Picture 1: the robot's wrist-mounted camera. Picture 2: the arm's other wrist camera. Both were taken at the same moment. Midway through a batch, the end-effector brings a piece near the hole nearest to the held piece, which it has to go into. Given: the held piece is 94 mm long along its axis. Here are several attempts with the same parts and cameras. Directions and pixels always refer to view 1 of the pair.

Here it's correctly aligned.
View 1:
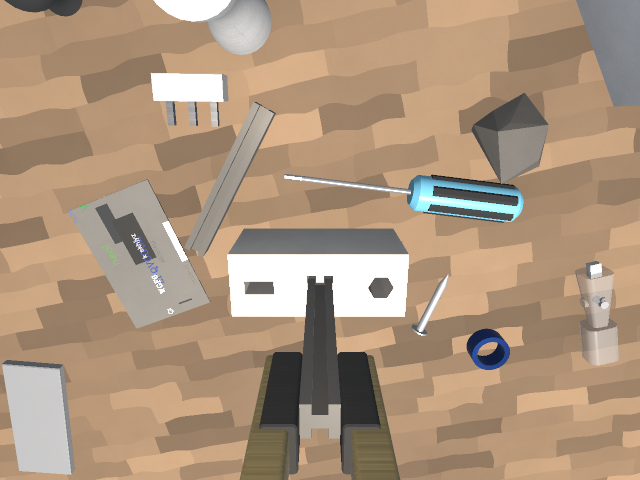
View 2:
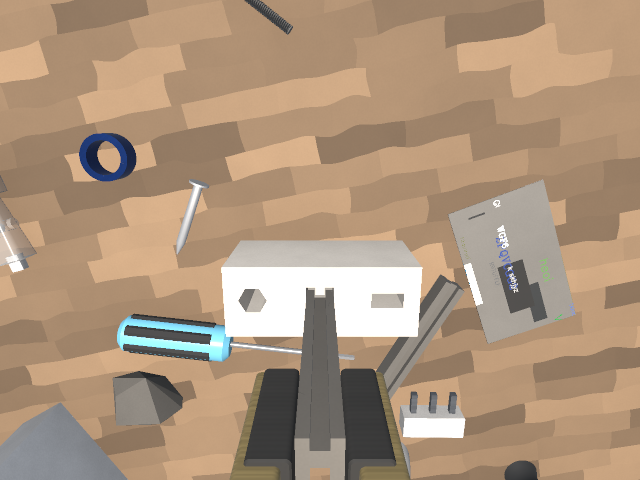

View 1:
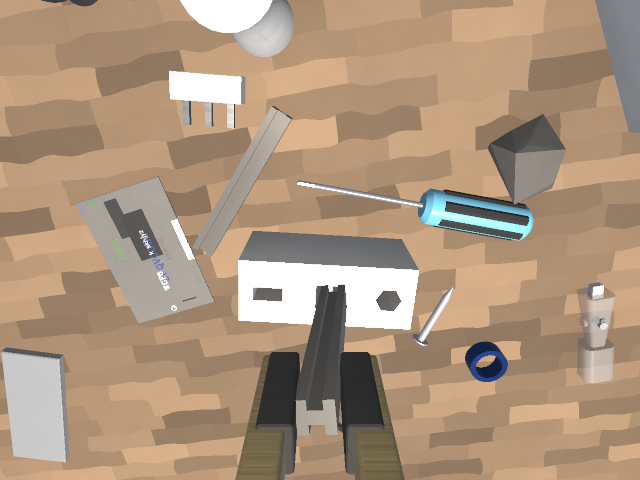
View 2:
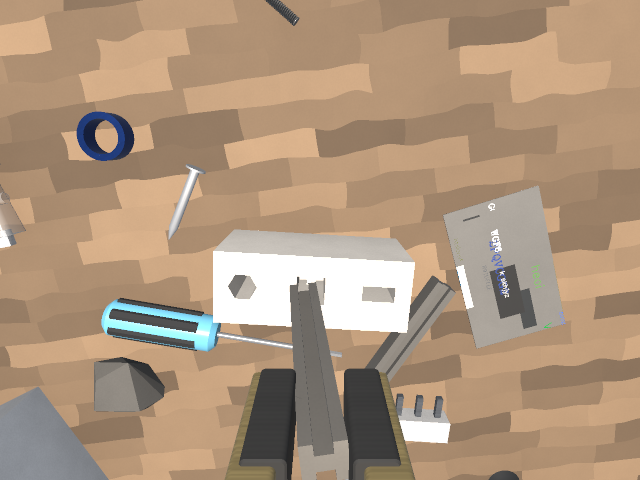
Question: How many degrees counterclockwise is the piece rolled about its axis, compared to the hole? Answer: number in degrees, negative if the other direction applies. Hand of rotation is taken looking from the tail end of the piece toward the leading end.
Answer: 9
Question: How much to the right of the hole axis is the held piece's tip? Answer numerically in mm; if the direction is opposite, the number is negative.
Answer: 3.1
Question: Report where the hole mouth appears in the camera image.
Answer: (328, 297)
